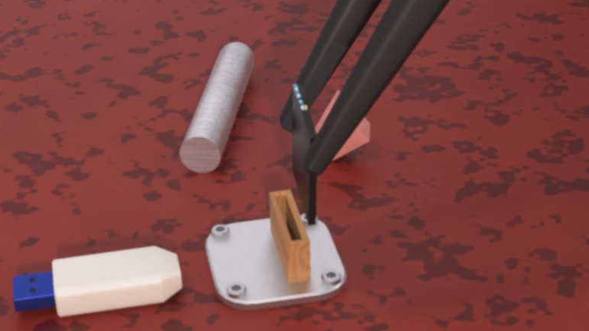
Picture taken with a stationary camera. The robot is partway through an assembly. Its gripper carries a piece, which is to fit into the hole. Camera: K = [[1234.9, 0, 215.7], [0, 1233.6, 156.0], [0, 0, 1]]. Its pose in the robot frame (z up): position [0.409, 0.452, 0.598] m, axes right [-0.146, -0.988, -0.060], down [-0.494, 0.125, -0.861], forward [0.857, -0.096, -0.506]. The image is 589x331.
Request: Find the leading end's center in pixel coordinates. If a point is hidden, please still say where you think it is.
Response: (303, 197)
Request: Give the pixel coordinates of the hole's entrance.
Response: (288, 215)
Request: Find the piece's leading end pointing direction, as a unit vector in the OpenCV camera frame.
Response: [0.04, 0.76, 0.64]
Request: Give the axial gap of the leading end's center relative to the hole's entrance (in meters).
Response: 0.0093
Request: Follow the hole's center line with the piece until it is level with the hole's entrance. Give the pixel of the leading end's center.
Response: (304, 224)
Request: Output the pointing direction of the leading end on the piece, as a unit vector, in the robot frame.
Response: [0.17, 0.00, -0.99]
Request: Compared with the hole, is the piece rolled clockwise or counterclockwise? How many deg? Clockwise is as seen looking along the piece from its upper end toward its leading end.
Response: 1 deg clockwise
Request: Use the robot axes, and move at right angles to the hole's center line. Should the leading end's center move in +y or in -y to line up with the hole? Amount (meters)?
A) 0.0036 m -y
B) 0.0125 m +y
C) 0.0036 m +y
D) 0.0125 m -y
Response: C
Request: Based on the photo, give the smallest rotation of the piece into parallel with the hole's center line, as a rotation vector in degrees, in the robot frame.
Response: [0, 10, 0]
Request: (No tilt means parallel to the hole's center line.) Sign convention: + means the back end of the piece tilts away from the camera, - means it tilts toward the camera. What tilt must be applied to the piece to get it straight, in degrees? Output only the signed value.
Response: +10
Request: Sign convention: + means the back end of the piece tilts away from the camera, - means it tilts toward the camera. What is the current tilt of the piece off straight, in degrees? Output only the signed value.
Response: -10
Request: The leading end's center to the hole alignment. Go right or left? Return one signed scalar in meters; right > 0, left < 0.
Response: -0.0045
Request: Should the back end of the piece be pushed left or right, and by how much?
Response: Left, 2°
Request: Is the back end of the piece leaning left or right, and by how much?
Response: Right, 2°
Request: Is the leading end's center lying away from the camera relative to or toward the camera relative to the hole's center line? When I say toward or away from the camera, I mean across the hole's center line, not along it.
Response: Toward
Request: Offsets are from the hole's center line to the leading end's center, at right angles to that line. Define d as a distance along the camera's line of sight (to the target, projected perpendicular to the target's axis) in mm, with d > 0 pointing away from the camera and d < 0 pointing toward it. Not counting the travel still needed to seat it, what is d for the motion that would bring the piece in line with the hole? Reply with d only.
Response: 4.7
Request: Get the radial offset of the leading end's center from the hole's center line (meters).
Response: 0.0065
